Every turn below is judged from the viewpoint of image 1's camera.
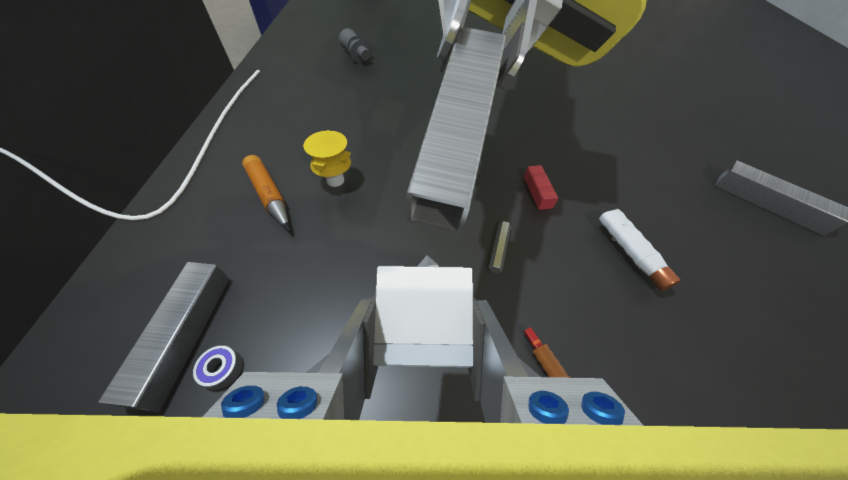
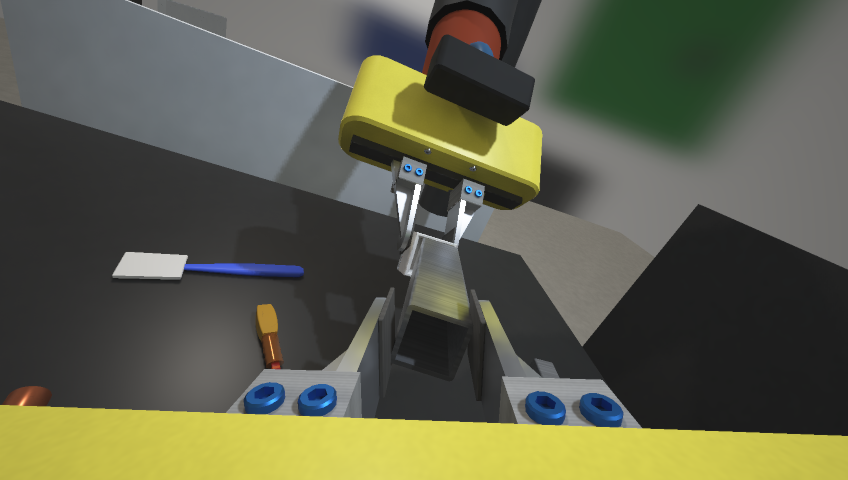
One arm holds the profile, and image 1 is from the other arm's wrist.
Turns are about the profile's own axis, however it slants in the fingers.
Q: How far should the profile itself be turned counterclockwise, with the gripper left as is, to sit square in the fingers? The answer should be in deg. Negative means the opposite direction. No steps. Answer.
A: -18
